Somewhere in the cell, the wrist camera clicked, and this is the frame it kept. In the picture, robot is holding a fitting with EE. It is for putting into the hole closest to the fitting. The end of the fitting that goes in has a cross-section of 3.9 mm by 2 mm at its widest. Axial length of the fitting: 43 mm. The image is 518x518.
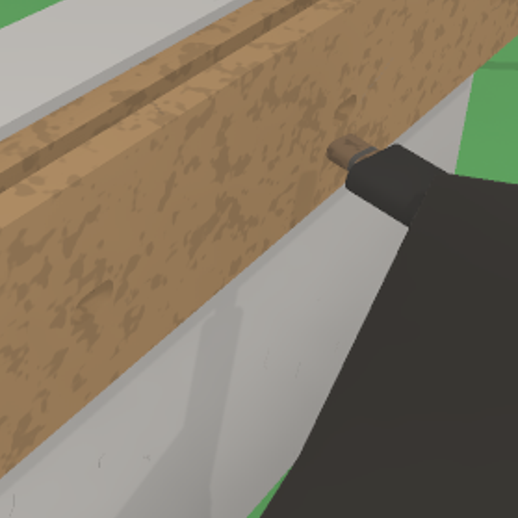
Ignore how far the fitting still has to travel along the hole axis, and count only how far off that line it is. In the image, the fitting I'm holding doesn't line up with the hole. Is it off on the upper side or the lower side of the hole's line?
lower
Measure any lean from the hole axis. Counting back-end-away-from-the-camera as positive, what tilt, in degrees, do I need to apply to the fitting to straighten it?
9.6 degrees
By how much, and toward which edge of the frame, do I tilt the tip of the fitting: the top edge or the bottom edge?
6.7° toward the bottom edge
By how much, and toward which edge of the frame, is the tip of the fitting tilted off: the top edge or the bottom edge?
6.7° toward the top edge
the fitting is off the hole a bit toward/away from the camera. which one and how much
toward, 4 mm
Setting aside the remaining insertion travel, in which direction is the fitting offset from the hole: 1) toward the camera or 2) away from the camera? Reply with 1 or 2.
1
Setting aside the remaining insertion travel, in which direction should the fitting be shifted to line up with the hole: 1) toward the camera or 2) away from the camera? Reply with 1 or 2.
2
